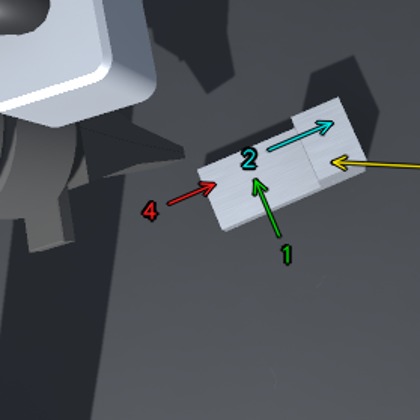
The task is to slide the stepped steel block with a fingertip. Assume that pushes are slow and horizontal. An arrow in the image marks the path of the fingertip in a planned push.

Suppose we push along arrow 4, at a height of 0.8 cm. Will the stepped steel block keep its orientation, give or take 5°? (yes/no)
yes
